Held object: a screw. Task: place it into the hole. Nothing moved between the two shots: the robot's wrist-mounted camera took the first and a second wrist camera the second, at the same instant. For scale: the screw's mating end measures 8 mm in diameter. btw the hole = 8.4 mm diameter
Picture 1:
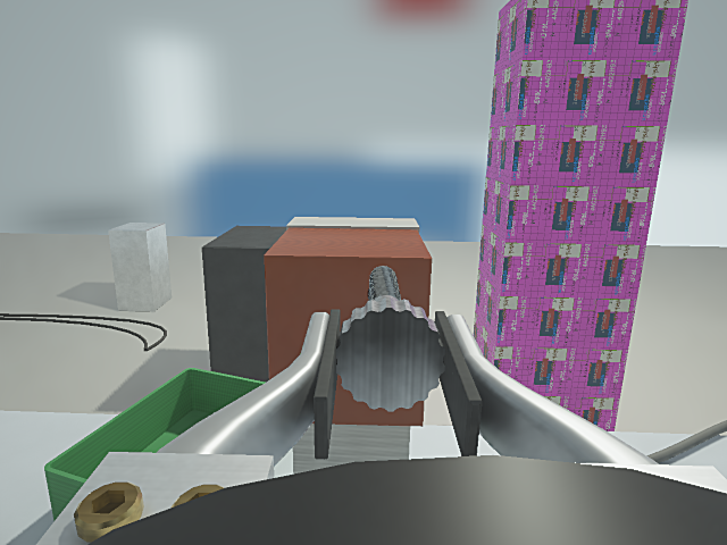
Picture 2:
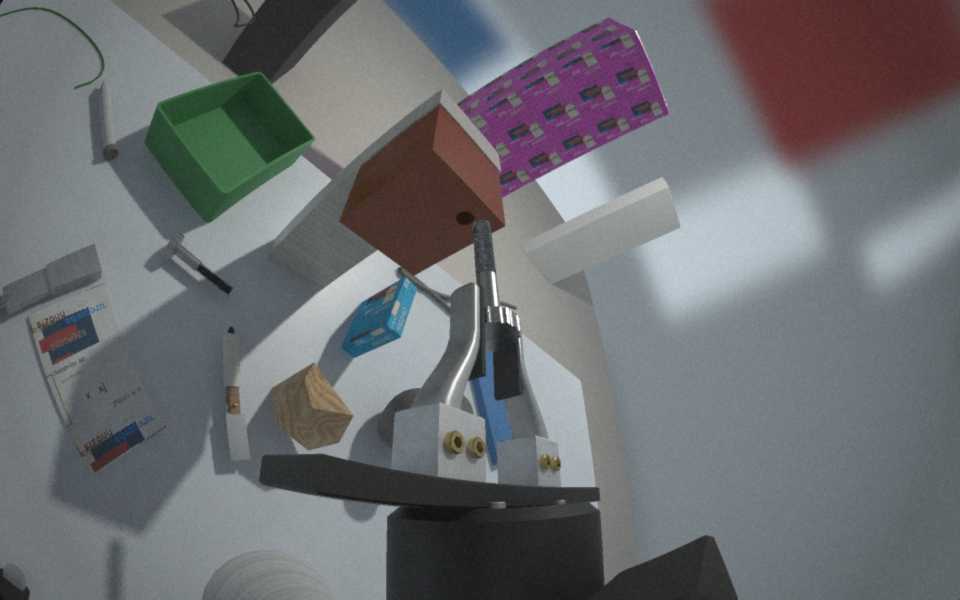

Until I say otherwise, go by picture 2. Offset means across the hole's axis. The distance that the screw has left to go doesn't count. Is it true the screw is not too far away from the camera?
Yes
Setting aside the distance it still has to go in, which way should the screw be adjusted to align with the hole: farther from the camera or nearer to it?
Farther
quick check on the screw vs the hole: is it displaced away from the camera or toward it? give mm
toward the camera, 4.9 mm
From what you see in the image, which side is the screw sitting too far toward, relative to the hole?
The right
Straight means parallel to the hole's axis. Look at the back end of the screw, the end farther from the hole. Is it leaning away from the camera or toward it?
Toward it
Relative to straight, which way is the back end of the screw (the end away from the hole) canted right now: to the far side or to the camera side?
Camera side
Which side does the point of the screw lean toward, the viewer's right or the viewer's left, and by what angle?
The viewer's left, 2°
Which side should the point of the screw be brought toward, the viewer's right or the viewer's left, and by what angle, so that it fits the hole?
The viewer's right, 2°
